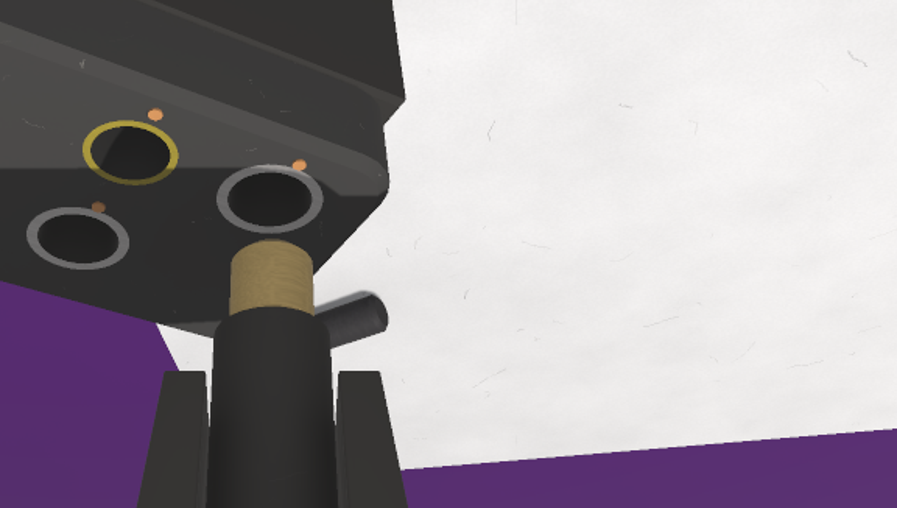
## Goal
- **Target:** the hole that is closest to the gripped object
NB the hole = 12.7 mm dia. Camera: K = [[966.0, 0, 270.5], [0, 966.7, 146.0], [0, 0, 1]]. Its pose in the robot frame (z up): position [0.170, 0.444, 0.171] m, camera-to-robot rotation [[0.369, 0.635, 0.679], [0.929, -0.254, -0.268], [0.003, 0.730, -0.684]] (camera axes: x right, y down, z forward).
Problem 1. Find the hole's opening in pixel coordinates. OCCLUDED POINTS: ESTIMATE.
[269, 200]

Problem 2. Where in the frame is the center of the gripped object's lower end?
[271, 256]

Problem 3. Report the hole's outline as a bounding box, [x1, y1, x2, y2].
[227, 172, 311, 226]

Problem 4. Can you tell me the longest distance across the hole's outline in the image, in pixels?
84

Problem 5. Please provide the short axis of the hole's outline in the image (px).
54

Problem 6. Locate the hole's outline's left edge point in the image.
[227, 200]

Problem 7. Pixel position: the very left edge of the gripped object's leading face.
[243, 256]

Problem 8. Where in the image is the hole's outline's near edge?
[269, 172]

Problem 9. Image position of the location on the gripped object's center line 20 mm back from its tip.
[271, 378]

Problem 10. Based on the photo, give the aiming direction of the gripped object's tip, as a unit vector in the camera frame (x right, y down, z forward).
[0.00, -0.73, 0.68]

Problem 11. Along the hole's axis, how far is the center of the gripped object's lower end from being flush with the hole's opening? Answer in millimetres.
7.7 mm

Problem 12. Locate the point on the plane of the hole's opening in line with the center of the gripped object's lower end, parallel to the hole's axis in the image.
[271, 215]

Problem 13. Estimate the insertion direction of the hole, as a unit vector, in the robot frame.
[0.00, 0.00, -1.00]

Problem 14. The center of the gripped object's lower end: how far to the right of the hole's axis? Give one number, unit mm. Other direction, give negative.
0.3

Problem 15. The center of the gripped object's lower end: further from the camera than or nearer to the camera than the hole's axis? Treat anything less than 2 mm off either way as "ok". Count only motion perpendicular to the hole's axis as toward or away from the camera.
Further

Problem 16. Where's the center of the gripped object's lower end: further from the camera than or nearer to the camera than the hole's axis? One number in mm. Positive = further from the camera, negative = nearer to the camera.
3.6

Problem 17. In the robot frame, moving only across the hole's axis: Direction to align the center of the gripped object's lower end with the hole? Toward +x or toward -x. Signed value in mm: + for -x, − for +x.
3.5

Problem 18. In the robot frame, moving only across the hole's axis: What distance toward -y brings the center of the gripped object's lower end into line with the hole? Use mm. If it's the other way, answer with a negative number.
-1.1

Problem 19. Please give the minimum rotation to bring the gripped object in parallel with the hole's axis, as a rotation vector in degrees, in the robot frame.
[0, 0, 0]

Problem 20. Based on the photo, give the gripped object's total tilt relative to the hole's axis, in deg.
0.2
